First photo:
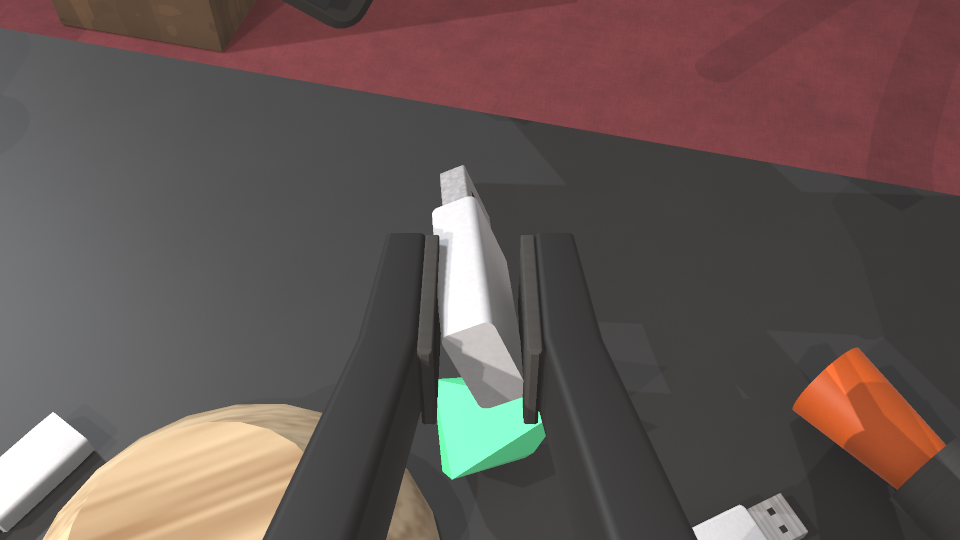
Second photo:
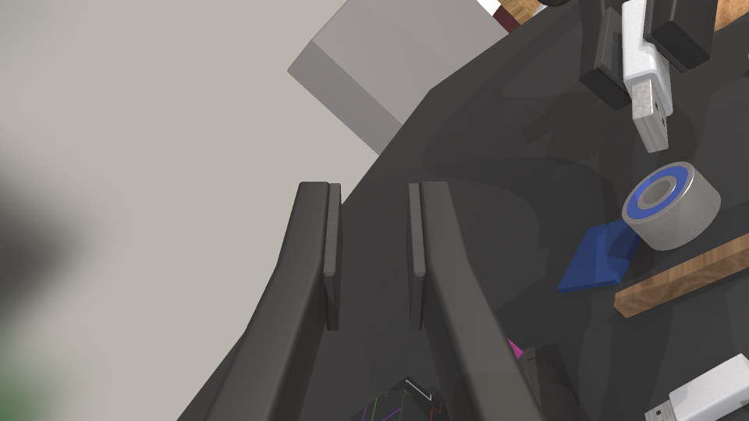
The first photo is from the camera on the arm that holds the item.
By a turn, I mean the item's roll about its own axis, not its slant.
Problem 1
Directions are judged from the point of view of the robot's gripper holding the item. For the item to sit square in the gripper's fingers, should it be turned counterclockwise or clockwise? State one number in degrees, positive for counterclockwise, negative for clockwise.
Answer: -21.6
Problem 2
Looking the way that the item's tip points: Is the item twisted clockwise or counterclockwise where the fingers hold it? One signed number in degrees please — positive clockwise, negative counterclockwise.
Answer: -21.6
